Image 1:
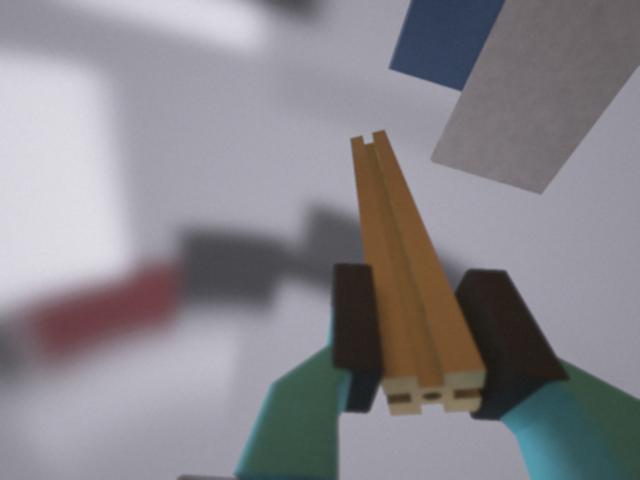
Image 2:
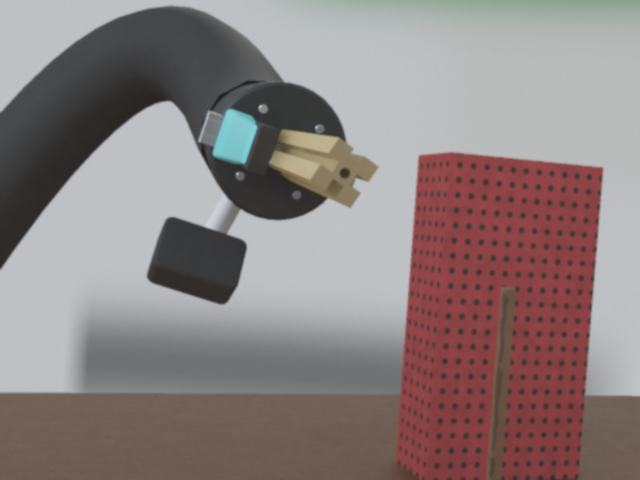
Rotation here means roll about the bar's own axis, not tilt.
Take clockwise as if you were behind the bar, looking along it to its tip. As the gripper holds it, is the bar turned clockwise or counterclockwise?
Counterclockwise
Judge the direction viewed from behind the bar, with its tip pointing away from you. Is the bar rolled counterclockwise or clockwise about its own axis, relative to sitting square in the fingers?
Counterclockwise
